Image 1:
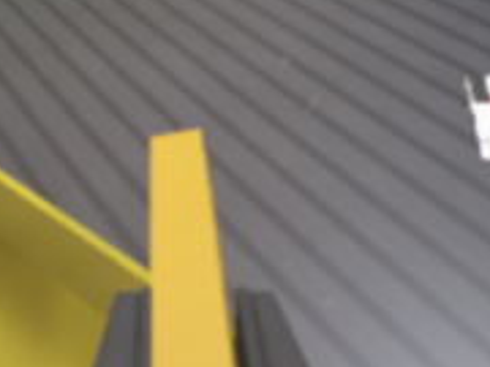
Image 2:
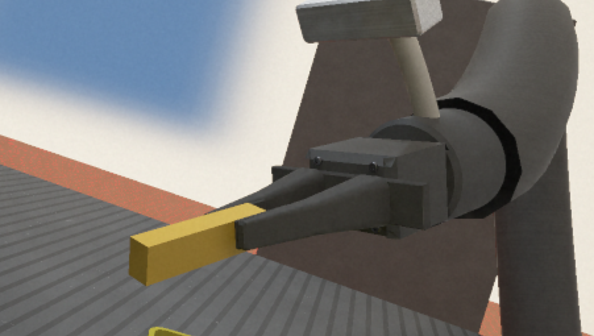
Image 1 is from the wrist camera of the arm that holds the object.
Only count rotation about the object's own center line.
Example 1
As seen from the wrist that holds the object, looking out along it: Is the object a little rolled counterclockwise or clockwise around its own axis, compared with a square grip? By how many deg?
11.1° counterclockwise
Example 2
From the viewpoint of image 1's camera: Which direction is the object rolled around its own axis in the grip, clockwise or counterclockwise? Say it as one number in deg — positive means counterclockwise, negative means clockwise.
+11.1
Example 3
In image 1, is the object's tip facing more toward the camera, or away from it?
away
